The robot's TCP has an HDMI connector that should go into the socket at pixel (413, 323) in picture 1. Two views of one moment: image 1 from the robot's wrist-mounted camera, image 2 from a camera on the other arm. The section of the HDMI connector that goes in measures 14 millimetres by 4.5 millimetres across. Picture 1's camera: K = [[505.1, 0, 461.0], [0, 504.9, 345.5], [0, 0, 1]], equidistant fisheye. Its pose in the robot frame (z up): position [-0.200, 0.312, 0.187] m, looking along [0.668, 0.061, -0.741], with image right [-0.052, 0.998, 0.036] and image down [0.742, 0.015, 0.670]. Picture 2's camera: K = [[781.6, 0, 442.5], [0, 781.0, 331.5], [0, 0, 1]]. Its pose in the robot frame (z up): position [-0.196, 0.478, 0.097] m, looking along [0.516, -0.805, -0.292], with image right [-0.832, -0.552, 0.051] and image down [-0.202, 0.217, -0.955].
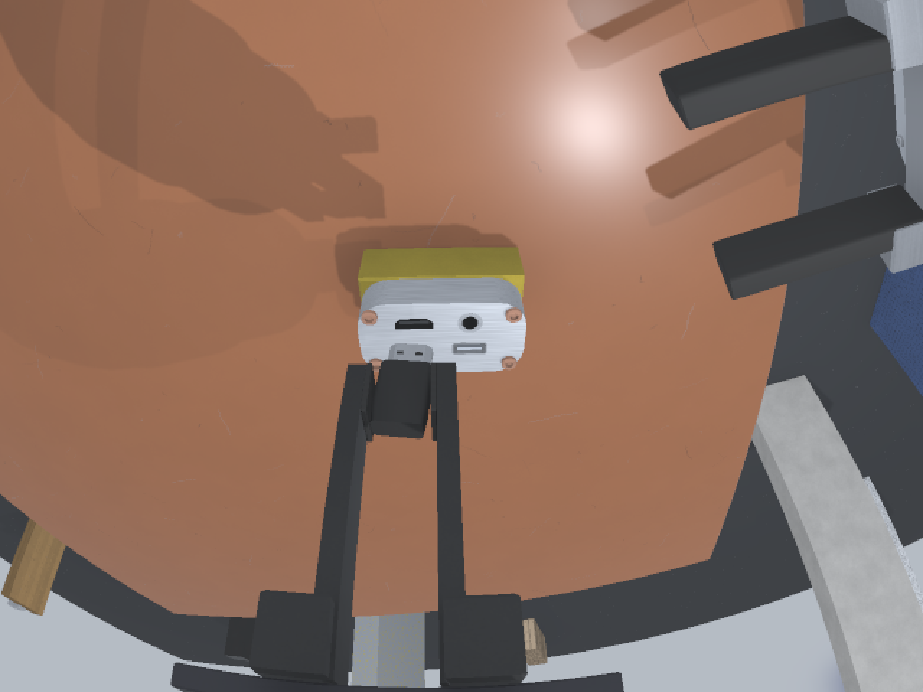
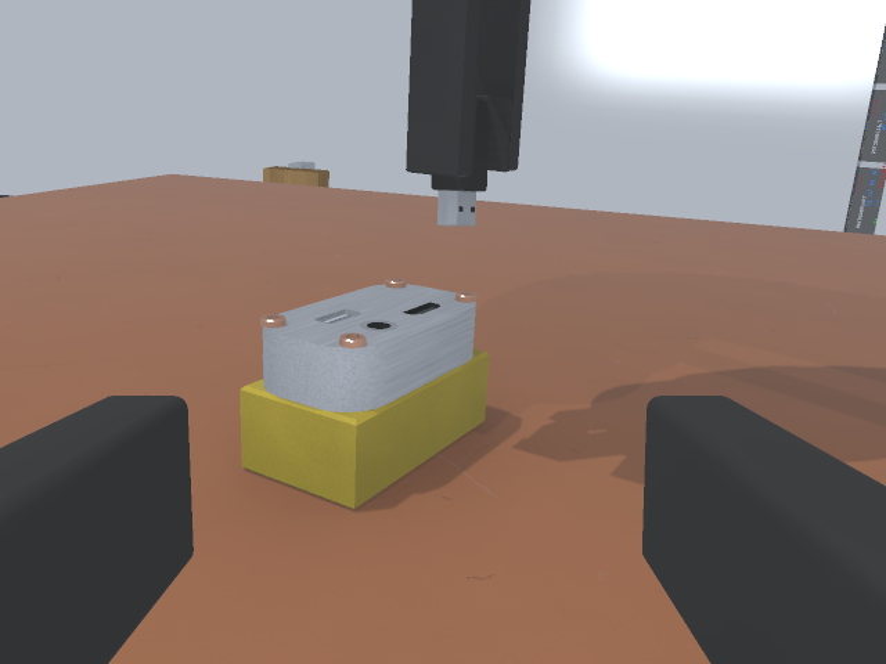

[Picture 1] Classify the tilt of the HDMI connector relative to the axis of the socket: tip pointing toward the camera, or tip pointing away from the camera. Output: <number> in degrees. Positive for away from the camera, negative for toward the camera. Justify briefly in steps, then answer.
Tip at (411, 347)
30 mm back along its center line: (397, 424)
If it were straight, that would be at (408, 418)
The difference has a component of 7.4 px away from the camera
At about 2.18 px/mm, that's 7.4 / 2.18 = 3.4 mm
Its rear end leans asin(3.4 / 30) = 7° that way, so its tip points toward the camera
Answer: -7
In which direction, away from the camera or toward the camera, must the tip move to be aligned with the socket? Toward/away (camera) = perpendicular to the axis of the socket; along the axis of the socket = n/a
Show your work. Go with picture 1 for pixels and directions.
Picture 1: tip at (411, 347), socket at (413, 323)
Picture 2: tip at (458, 225), socket at (423, 308)
Let g be the gap along the axis, d the offset away from picture 1's camera, and s the offset to the right in picture 1
s ≈ -0.3 mm
In picture 1 it looks 7.9 mm out along the axis: 0.64 g + 0.77 d = 7.9
In picture 2 it looks 22.0 mm out along the axis: 0.96 g + 0.16 d - 0.21 s = 22.0
Solving: g = 24.5 mm, d = -10.1 mm
Answer: Away
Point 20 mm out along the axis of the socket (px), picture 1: (411, 360)
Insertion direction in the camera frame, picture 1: [-0.04, -0.67, 0.74]
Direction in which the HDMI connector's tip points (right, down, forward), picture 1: [0.07, -0.74, 0.67]
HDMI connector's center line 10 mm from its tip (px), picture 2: (459, 186)
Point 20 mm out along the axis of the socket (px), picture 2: (426, 237)
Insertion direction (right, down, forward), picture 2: [-0.05, 0.96, 0.29]
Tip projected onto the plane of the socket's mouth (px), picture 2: (453, 316)
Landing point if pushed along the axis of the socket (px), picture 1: (414, 302)
